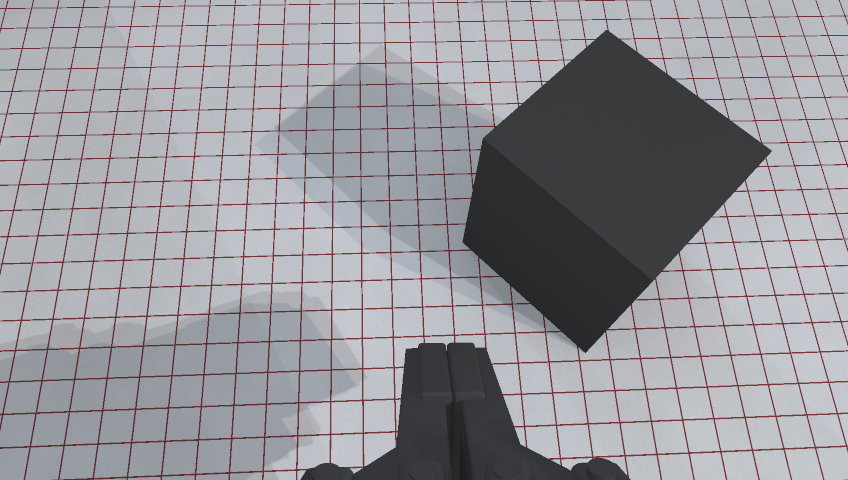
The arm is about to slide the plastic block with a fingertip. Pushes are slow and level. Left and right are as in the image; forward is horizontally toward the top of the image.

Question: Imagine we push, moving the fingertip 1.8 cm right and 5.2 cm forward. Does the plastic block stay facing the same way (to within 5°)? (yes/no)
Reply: no

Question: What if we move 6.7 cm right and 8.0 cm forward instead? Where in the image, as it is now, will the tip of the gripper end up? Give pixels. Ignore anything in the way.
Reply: [688, 93]

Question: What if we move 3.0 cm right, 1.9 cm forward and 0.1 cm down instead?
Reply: [568, 307]
